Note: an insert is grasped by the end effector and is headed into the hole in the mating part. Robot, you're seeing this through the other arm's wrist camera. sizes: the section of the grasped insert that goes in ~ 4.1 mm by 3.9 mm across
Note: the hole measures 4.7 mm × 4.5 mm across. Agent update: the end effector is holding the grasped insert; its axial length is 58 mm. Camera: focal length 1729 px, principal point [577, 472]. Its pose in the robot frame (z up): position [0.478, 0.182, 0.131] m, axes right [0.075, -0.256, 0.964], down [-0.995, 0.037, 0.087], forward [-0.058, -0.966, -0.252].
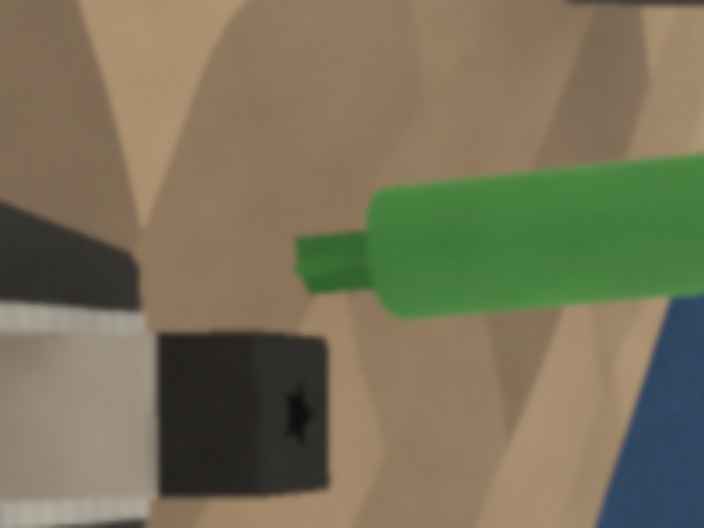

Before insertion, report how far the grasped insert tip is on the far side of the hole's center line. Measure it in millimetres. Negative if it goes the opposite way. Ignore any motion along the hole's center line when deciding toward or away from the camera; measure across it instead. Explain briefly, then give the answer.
Leading end at [304, 263], hole at [298, 414]
Gap along the axis ≈ 0.3 mm
Pushed straight in, it lands at [300, 263]
Its miss has a component of 8.1 px to the far side
Scale that way ≈ 6.41 px/mm
Offset = 8.1 / 6.41 = 1.3 mm
Answer: +1.3
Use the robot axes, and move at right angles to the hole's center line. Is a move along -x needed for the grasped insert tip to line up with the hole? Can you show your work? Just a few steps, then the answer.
Move toward the bottom of the picture ≈ 10.0 mm, along [-1.00, -0.05, 0.09]
Move to the far side ≈ -1.3 mm, along [0.05, -1.00, 0.01]
x: 10.0 × -1.0 + -1.3 × 0.05 = -10.1 mm
Answer: Yes
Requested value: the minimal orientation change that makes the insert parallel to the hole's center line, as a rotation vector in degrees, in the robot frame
[0, -3, 0]
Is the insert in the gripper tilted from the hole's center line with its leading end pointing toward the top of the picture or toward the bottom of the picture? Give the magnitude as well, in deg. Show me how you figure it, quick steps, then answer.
Leading end at [304, 263]
20 mm back along its center line: [594, 234]
If it were straight, that would be at [595, 253]
The difference has a component of 18.5 px toward the top of the picture
At about 15.93 px/mm, that's 18.5 / 15.93 = 1.2 mm
Its tail end leans asin(1.2 / 20) = 3° that way, so its leading end points toward the bottom of the picture
Answer: 3° down
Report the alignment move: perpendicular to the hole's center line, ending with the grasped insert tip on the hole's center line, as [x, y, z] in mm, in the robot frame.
[-10.0, 0.8, 0.9]
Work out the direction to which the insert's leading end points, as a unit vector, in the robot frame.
[-0.14, -0.02, -0.99]
